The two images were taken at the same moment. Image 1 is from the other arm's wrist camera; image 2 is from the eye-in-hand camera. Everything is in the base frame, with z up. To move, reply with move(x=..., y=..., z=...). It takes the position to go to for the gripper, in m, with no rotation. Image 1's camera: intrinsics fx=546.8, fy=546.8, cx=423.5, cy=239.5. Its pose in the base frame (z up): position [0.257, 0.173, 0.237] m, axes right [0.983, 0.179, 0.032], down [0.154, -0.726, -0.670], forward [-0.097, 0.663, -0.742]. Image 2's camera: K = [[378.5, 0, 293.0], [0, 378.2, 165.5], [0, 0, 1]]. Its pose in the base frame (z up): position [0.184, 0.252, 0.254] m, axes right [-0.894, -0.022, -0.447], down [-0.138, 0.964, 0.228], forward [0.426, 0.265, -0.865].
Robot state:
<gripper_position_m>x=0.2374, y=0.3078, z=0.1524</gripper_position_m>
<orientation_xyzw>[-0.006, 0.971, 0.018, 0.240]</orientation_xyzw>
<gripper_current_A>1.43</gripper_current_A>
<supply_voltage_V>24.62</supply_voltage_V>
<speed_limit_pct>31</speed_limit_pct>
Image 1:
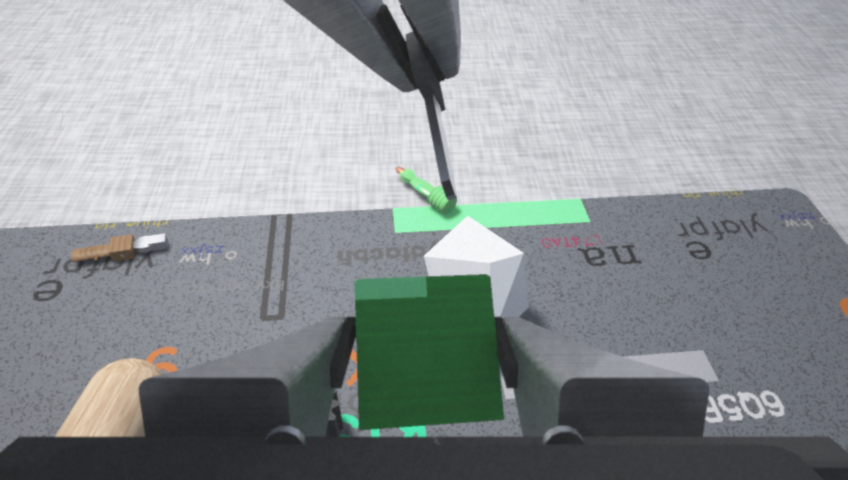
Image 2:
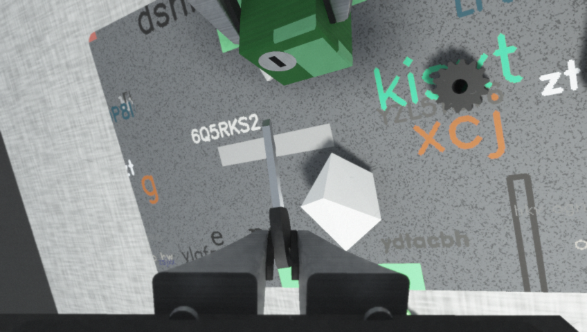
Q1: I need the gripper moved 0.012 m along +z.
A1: move(x=0.2374, y=0.3078, z=0.1644)
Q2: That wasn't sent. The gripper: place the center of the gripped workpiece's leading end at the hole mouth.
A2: move(x=0.2391, y=0.2885, z=0.1423)
